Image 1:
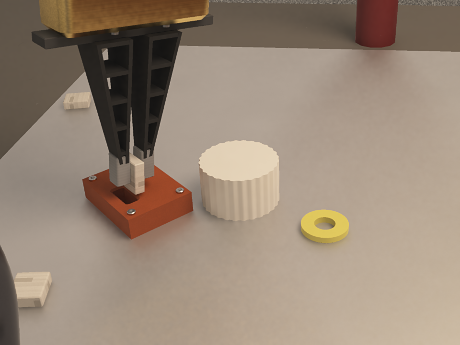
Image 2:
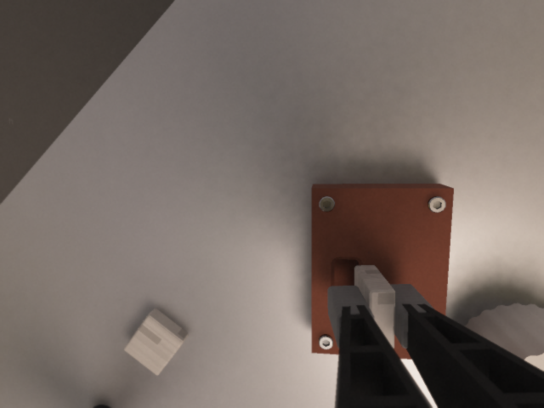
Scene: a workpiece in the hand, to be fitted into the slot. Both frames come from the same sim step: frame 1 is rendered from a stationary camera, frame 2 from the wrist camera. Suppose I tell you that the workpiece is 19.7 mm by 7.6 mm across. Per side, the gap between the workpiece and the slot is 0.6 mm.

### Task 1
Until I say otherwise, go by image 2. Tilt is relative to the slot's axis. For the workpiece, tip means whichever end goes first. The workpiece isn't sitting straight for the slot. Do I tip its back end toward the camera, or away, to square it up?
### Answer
Toward

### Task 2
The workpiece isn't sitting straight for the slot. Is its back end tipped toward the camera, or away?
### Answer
Away

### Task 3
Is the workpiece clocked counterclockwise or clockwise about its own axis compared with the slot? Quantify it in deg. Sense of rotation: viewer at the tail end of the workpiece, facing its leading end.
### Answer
Counterclockwise, 1.2°
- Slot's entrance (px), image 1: (124, 194)
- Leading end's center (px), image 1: (132, 187)
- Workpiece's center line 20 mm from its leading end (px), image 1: (131, 160)
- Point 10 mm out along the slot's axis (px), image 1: (122, 181)
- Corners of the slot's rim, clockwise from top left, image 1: (111, 190), (122, 185), (138, 198), (126, 203)
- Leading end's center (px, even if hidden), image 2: (364, 290)
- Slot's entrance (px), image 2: (346, 287)
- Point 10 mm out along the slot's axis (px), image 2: (348, 299)
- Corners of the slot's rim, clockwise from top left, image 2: (334, 260), (359, 260), (358, 315), (334, 313)
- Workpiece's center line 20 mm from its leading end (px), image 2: (380, 318)
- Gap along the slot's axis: 2.5 mm
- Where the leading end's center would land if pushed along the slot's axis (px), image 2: (363, 288)
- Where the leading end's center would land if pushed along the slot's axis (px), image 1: (132, 191)

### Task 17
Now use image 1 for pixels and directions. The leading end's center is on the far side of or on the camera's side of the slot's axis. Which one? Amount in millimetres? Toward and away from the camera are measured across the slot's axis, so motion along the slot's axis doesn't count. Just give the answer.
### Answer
Far side, 2.8 mm

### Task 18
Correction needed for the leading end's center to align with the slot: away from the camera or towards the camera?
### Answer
Towards
